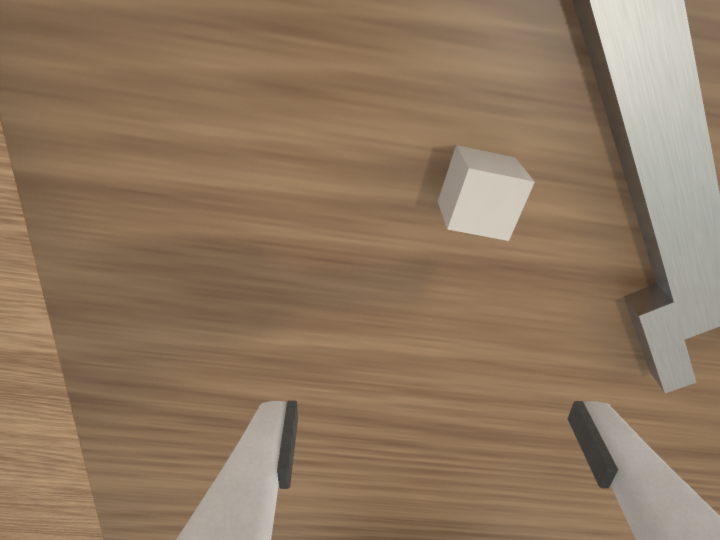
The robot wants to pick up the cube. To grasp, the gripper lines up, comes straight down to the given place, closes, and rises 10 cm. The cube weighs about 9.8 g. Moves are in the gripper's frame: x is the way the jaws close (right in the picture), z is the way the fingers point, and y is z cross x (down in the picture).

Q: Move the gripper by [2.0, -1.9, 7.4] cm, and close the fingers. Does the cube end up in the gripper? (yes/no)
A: yes

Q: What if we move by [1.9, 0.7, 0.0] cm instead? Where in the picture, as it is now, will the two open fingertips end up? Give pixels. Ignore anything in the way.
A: [373, 426] and [636, 426]

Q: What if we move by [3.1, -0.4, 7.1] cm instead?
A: [400, 252] and [584, 254]

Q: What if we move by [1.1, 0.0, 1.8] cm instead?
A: [344, 357] and [585, 358]

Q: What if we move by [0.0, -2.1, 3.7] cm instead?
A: [306, 258] and [540, 260]

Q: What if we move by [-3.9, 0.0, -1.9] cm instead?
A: [111, 475] and [427, 475]

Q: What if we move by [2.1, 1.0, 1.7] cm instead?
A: [376, 387] and [609, 388]

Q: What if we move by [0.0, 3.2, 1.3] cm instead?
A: [307, 445] and [528, 445]
